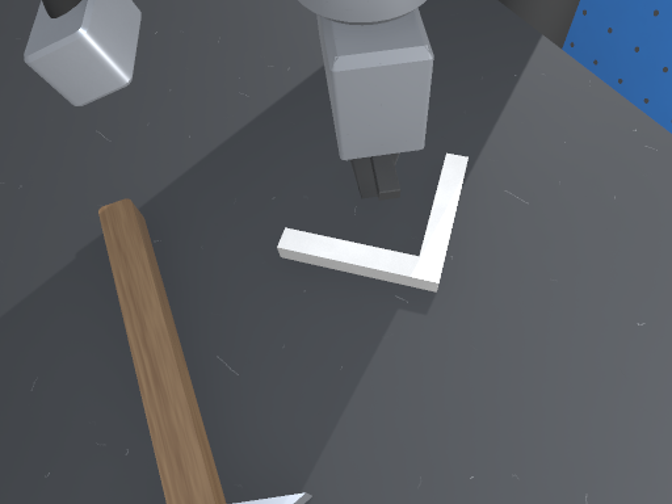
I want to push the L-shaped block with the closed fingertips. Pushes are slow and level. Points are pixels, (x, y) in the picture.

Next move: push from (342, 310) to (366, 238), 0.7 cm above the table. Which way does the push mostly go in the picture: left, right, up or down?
up

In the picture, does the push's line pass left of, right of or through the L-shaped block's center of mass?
Left of it

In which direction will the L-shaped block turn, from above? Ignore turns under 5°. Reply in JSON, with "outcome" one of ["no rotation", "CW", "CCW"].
{"outcome": "CW"}
